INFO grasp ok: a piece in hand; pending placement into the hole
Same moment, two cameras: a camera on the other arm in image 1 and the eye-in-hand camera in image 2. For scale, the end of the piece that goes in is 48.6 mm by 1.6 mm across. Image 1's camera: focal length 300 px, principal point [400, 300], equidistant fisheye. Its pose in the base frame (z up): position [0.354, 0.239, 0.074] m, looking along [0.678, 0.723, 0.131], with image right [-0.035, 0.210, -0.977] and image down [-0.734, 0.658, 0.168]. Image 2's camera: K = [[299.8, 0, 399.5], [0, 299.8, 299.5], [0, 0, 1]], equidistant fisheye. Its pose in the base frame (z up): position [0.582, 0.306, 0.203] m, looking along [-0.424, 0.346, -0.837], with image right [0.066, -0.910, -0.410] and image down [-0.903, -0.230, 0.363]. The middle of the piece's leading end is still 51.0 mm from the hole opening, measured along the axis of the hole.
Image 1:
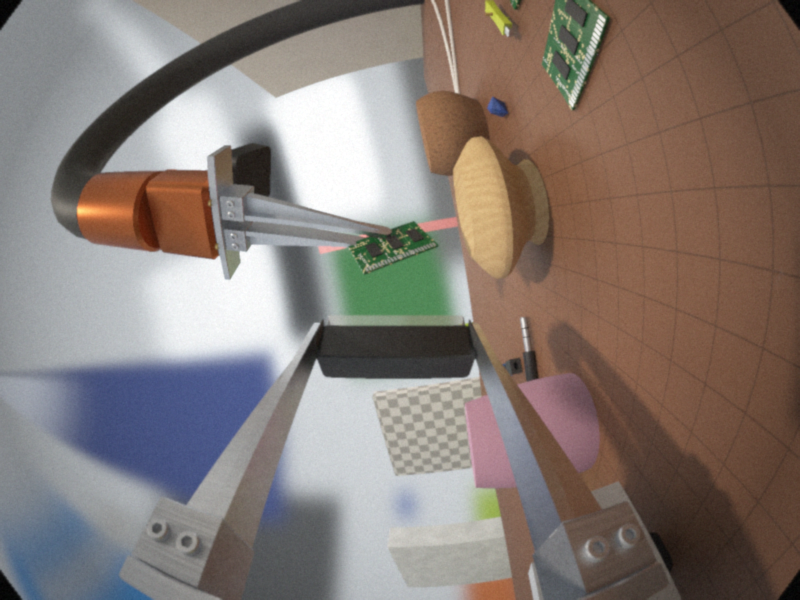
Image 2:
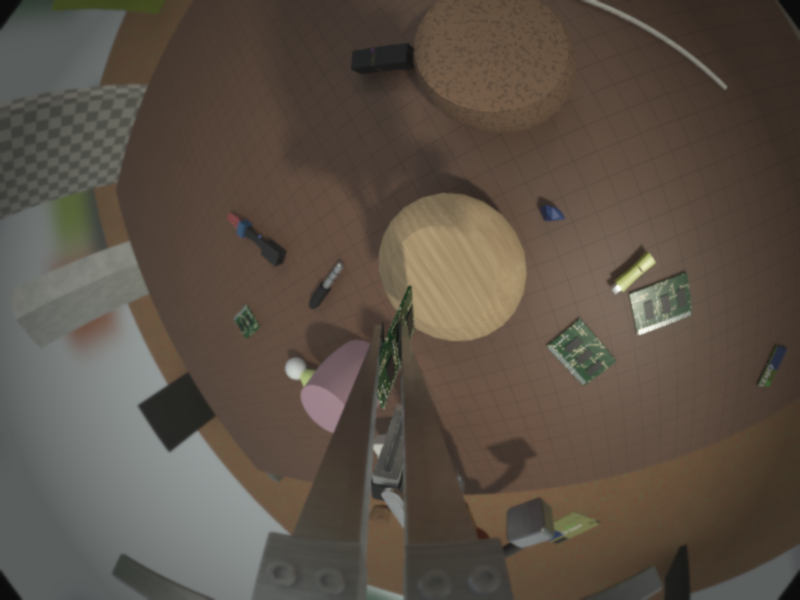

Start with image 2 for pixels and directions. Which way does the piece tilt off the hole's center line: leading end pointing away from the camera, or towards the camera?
away
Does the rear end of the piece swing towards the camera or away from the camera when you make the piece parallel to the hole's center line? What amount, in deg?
away, 24°
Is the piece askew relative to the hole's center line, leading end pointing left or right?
right
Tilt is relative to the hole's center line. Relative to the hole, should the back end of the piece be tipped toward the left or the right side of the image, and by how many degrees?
Toward the right side, 5 degrees
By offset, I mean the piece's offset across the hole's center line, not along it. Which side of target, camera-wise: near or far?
Far.
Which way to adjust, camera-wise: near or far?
Near.
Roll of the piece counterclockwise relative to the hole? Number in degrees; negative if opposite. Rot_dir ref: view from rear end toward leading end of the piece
-7
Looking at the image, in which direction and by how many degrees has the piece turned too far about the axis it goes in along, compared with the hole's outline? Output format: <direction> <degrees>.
clockwise 7
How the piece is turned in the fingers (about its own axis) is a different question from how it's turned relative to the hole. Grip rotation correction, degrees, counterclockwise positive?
+18°
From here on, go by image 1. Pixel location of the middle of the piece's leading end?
[402, 259]
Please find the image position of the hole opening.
[396, 325]
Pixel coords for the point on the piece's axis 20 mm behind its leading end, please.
[389, 242]
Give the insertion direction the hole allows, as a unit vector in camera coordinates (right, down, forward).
[0.00, 0.69, -0.72]
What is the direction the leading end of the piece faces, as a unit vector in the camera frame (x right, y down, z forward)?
[0.41, 0.63, -0.66]
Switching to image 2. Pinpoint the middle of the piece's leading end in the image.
[399, 366]
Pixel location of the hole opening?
[397, 438]
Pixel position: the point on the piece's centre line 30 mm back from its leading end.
[393, 329]
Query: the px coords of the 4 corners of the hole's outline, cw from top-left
[402, 409], [408, 410], [390, 472], [383, 470]
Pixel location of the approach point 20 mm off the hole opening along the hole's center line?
[397, 414]
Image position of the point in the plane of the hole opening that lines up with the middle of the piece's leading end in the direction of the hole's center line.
[398, 433]
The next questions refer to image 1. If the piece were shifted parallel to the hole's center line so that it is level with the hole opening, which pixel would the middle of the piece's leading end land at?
[403, 325]
